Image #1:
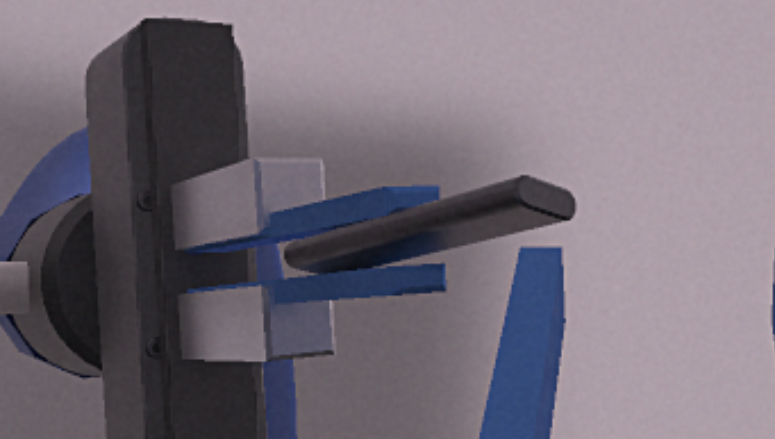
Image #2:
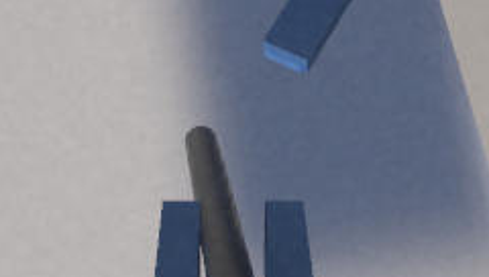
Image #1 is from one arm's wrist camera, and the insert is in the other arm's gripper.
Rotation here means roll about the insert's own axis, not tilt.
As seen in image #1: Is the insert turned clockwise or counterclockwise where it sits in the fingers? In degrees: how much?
15.7° clockwise
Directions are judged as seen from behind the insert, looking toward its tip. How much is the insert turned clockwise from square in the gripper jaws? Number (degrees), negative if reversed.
-15.7
